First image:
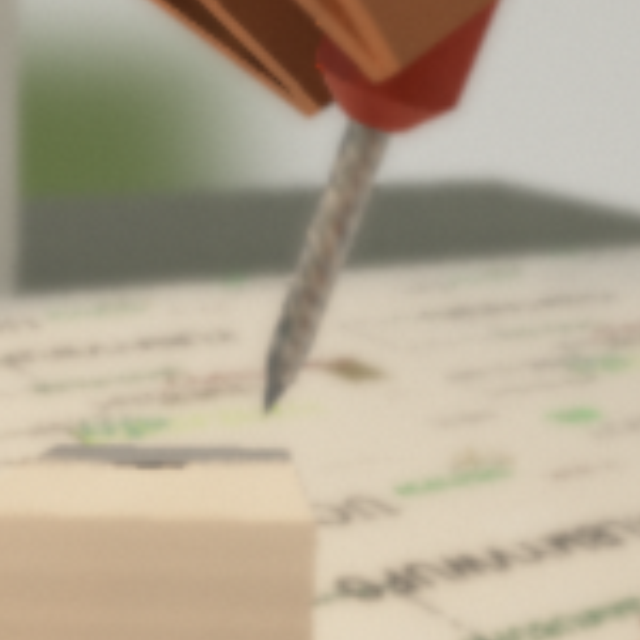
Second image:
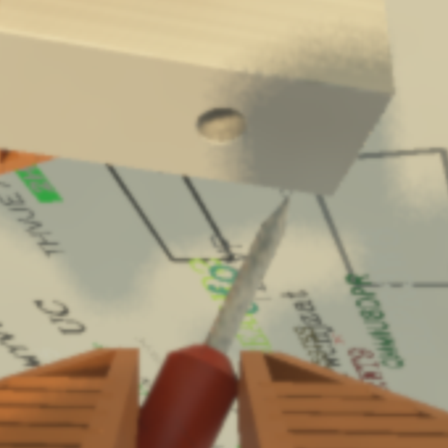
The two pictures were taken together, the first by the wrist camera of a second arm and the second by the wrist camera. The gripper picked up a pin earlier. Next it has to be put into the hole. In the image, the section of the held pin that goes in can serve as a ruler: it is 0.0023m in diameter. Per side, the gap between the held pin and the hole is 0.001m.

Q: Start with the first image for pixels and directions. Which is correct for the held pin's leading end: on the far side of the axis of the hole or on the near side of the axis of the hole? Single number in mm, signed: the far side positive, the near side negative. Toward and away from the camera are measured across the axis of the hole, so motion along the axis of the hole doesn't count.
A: 7.6

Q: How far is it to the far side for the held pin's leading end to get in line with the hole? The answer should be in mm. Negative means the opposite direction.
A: -7.6

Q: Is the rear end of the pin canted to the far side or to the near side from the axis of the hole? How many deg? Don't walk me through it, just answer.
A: 23 deg to the near side

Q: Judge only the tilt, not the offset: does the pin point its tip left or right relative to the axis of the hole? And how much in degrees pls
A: 16 deg left

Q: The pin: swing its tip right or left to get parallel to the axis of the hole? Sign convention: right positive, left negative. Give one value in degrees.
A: 16
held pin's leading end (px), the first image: (265, 414)
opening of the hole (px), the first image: (152, 464)
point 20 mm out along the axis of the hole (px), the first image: (159, 36)
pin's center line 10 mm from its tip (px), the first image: (328, 242)
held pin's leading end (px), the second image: (287, 198)
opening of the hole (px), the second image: (221, 126)
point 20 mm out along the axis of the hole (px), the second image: (223, 330)
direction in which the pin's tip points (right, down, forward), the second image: [0.44, -0.88, 0.20]
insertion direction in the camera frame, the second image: [0.02, -0.90, 0.44]
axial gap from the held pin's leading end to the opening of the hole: 2.2 mm
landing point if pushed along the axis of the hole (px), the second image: (287, 179)
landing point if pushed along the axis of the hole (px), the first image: (263, 454)

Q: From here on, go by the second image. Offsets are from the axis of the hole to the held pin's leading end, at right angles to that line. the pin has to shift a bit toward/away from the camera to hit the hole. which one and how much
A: toward, 7.8 mm

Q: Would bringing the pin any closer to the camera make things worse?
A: No

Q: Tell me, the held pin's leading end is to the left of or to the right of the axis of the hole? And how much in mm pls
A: 5.7 mm right

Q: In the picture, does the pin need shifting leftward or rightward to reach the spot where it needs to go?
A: It needs shifting leftward.
